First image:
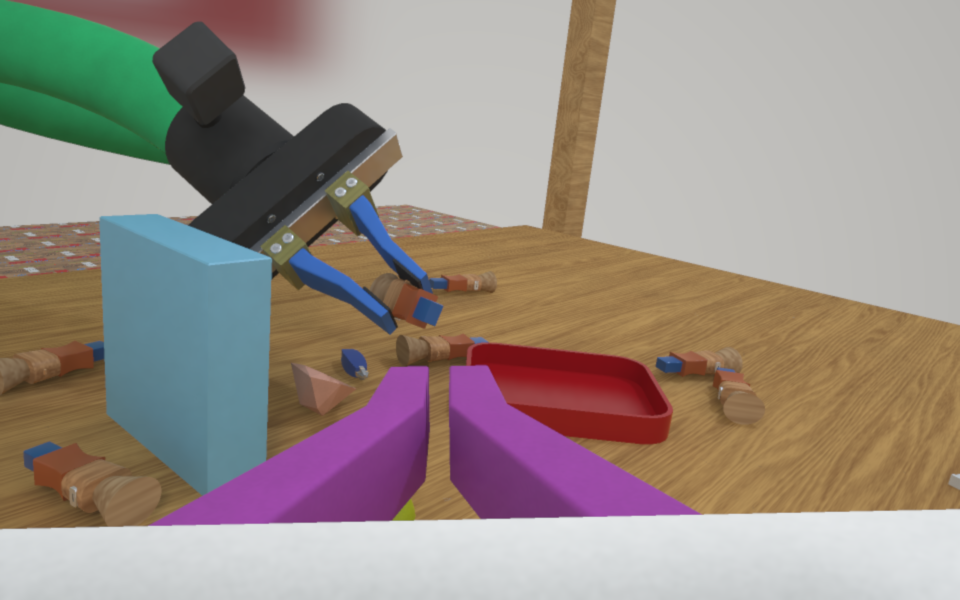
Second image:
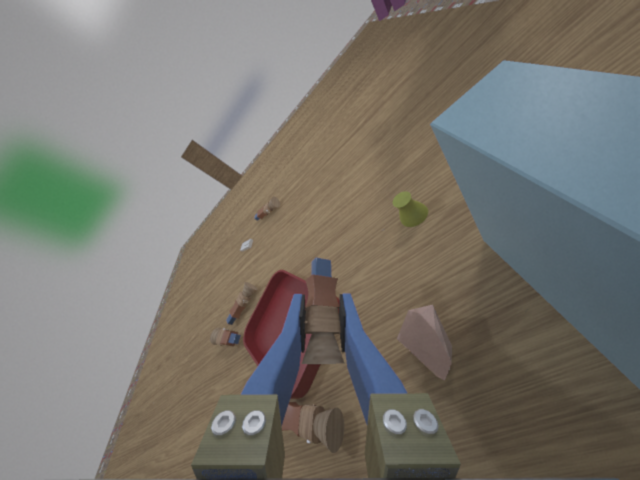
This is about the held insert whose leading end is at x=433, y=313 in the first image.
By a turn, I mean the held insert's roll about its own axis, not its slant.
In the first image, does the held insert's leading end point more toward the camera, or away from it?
toward
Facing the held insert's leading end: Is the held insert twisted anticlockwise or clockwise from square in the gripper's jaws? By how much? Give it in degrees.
26° anticlockwise
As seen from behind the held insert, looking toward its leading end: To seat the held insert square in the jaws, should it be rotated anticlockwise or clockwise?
anticlockwise
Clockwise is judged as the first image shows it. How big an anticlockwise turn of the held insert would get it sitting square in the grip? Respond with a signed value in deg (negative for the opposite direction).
-26
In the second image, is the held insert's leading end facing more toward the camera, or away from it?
away
